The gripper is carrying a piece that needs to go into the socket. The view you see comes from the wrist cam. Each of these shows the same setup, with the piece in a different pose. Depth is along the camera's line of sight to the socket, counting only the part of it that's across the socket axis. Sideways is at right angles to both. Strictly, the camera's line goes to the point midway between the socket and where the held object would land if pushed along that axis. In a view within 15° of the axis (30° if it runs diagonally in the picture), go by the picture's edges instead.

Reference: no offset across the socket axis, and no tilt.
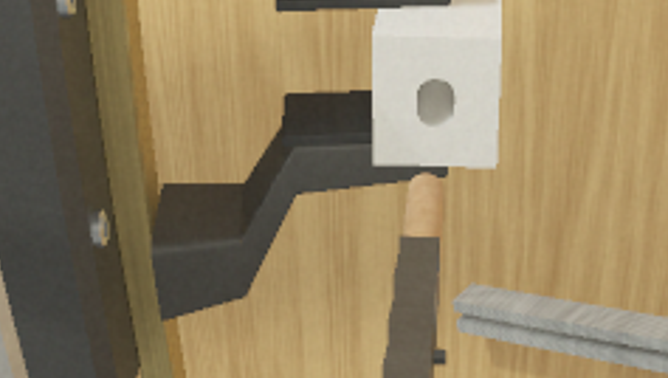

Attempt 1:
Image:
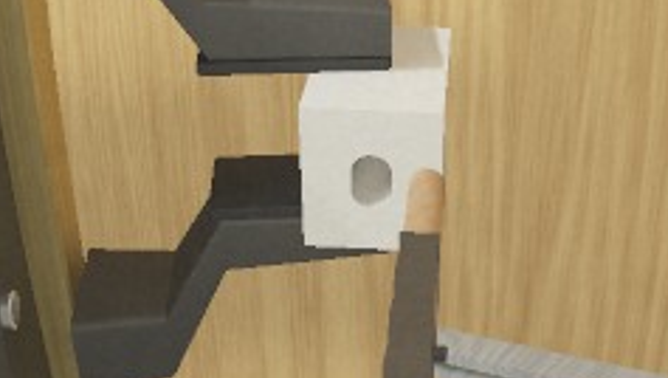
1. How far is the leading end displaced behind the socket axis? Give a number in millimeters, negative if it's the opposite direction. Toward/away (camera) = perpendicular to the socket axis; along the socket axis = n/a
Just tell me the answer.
-3.1
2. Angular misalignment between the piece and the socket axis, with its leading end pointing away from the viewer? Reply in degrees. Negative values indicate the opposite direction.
-0.5
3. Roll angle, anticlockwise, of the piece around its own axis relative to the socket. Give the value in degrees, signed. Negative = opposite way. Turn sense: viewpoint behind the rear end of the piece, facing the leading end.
0.7
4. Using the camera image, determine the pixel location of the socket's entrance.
(371, 181)
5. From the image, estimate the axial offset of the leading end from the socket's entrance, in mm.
5.4 mm

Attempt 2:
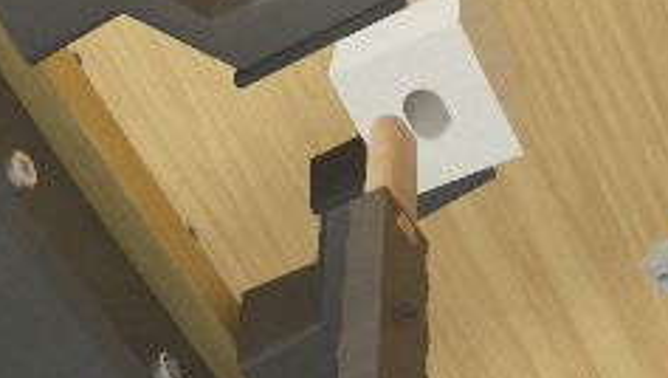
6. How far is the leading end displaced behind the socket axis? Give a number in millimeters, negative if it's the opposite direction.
-2.2
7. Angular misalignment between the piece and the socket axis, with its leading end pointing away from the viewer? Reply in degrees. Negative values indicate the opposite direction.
-5.4
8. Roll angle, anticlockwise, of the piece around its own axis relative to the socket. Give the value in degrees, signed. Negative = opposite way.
4.6
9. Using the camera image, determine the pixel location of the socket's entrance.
(427, 115)
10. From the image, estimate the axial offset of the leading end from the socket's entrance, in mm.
9.5 mm

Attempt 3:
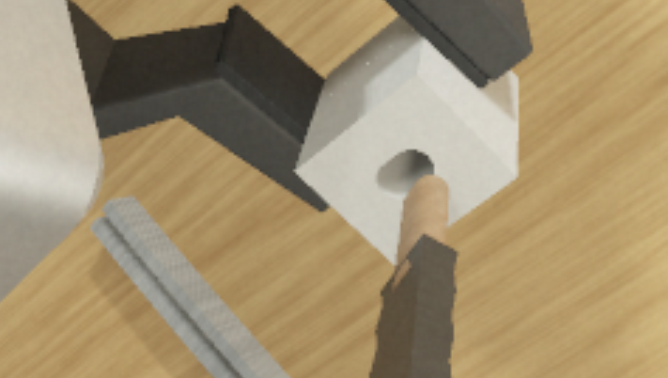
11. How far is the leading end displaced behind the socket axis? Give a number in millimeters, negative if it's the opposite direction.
2.3
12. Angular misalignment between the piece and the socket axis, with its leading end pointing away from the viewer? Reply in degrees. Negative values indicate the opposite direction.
1.2
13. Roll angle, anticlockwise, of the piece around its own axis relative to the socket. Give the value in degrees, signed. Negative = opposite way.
16.5
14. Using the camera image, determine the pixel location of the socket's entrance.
(405, 174)
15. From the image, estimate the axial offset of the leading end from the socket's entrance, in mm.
0.2 mm

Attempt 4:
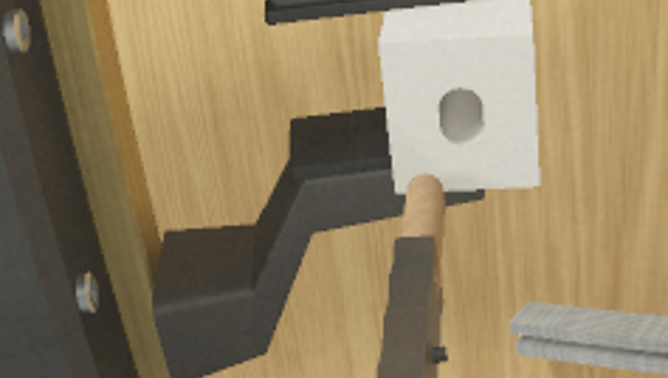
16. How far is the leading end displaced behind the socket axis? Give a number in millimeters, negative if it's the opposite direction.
9.1
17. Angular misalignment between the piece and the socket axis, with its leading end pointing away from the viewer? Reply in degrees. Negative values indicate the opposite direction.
0.0
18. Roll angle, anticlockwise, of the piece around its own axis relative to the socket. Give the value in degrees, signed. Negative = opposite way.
1.4
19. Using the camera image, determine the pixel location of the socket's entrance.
(461, 116)
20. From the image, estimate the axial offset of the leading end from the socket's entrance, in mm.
2.6 mm

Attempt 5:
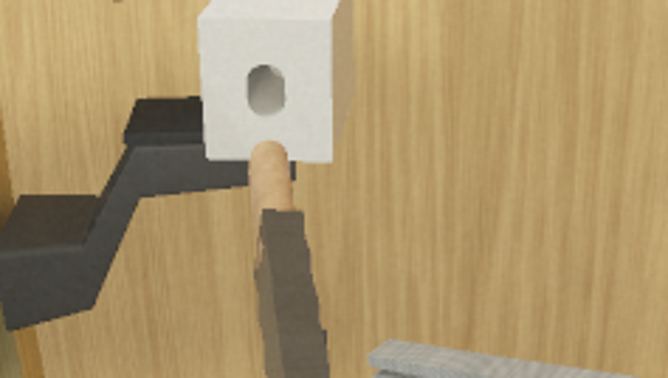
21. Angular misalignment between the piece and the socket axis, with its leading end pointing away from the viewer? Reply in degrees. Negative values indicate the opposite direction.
-2.7
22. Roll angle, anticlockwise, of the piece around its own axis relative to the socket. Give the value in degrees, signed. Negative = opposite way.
-9.7
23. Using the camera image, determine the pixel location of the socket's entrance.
(265, 91)
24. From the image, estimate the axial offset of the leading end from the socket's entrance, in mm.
18.3 mm

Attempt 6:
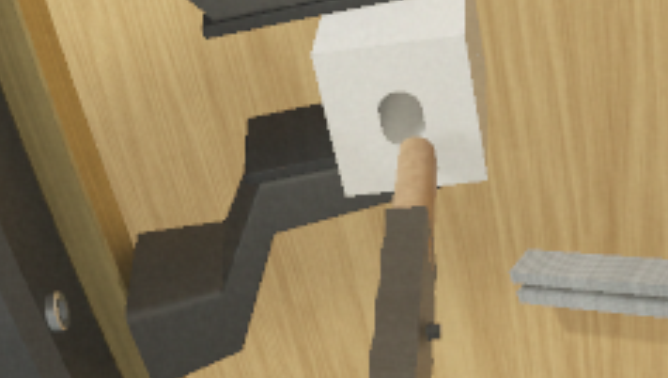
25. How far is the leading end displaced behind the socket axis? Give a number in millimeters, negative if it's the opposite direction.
3.5
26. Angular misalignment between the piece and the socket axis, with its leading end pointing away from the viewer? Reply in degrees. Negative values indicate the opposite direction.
0.0
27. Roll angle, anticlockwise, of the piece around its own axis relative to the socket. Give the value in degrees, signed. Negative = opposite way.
-2.0
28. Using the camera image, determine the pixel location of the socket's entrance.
(401, 119)
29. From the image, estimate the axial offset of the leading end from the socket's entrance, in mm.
2.4 mm
